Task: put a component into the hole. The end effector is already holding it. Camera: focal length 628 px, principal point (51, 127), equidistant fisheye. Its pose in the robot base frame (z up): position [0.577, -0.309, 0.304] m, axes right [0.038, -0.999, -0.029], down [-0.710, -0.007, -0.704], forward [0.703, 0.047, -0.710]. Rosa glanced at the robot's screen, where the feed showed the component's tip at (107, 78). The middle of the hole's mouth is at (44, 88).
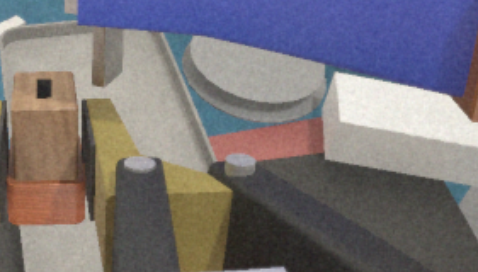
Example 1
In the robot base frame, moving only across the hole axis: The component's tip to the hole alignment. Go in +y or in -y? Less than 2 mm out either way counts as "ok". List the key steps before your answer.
Move right ≈ -12.0 mm, along [0.01, -1.00, 0.00]
Move away from the camera ≈ -0.4 mm, along [0.94, 0.01, -0.33]
y: -12.0 × -1.0 + -0.4 × 0.01 = 12.0 mm
Final answer: +y
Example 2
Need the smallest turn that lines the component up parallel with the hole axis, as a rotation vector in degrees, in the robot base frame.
[0, 0, 0]
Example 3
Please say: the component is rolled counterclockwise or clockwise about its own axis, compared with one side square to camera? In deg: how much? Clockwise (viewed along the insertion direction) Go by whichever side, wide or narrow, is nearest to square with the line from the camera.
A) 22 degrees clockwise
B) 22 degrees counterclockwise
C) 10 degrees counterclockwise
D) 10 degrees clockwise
A
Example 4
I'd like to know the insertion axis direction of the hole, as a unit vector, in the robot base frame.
[-0.33, 0.00, -0.94]
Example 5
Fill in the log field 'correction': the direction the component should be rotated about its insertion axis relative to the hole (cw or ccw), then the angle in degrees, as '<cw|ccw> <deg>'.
ccw 29
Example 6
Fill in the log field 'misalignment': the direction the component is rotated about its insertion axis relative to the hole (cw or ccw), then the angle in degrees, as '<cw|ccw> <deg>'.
cw 29
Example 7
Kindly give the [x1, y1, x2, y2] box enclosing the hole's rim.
[36, 78, 52, 98]
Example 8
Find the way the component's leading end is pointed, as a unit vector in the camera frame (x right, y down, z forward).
[0.01, 0.90, 0.44]
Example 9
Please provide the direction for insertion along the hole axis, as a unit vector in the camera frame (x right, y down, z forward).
[0.01, 0.90, 0.44]
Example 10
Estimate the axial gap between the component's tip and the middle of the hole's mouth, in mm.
1.8 mm
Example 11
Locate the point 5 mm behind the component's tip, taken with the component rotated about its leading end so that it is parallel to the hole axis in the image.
(108, 53)
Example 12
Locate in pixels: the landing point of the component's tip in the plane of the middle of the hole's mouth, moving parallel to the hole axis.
(107, 87)
